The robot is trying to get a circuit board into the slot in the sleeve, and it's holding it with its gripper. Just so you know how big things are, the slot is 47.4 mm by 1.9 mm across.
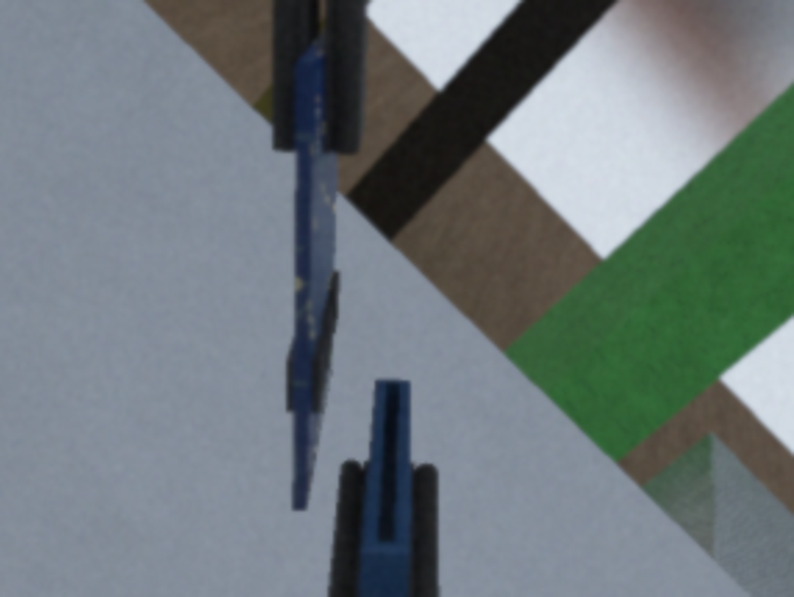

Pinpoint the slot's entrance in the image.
[389, 451]

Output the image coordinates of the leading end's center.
[314, 431]

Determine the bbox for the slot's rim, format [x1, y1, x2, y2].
[376, 382, 399, 542]

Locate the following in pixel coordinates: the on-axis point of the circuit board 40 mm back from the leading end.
[321, 91]

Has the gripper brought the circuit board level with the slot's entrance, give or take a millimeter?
yes

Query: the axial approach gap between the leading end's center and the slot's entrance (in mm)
1 mm

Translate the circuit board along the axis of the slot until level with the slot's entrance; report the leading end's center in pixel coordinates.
[314, 436]

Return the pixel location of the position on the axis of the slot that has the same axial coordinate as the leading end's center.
[390, 446]

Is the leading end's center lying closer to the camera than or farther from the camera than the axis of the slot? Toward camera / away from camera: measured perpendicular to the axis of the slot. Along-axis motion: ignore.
farther

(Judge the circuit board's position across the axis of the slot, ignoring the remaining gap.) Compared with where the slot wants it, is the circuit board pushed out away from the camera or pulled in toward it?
Pushed out

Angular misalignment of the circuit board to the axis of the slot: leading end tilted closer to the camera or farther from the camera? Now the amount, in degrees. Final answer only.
closer, 1 deg

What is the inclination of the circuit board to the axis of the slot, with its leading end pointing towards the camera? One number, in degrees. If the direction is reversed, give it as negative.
1

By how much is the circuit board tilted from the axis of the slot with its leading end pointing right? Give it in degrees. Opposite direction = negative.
0
